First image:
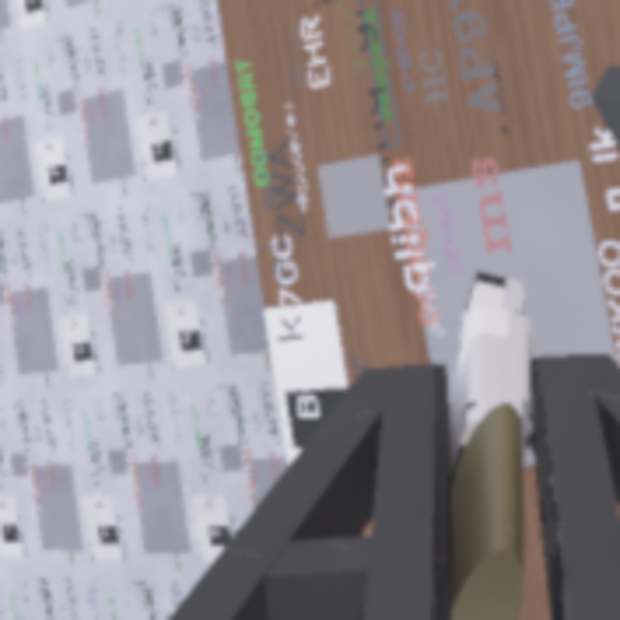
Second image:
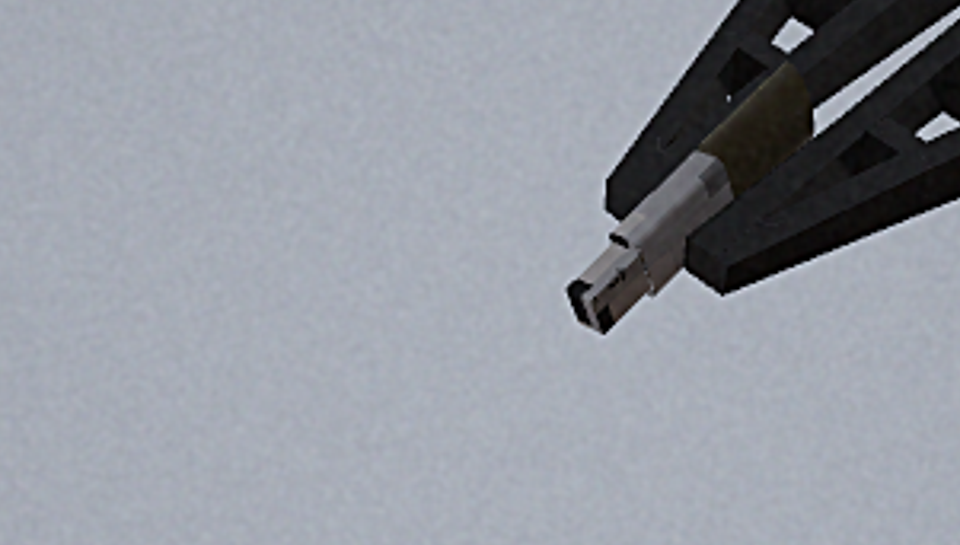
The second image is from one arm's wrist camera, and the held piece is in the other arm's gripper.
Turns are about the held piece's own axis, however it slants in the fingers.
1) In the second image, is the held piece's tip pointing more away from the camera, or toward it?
Toward
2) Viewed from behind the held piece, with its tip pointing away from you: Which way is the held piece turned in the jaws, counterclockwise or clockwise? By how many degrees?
17° clockwise
